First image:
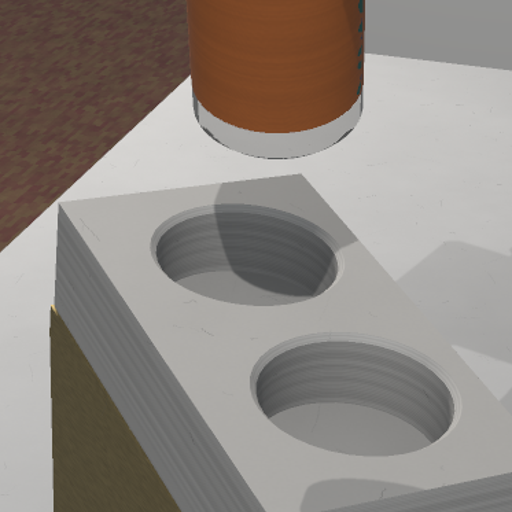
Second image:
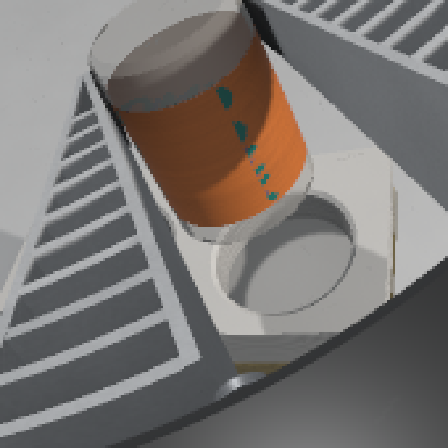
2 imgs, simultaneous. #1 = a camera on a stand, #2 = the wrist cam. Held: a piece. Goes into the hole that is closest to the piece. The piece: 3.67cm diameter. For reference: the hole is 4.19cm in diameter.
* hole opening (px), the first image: x=248, y=252
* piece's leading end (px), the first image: x=278, y=110
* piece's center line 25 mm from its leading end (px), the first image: x=276, y=15
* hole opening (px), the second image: x=282, y=249
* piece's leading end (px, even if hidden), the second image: x=247, y=193
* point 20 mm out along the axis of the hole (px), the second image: x=271, y=218
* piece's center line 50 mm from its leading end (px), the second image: x=173, y=46
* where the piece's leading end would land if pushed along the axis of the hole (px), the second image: x=272, y=255
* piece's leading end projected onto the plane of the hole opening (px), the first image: x=261, y=258
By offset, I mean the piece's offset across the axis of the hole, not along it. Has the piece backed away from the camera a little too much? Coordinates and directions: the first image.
No
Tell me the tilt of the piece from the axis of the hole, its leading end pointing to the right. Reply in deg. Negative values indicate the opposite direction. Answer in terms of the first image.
6
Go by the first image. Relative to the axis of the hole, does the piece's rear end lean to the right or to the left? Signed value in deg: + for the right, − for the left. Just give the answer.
-6
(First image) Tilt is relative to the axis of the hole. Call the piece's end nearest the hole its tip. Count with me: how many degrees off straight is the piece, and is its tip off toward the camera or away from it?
13 degrees, away from the camera.
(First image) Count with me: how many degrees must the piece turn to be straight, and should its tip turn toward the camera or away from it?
13 degrees, toward the camera.
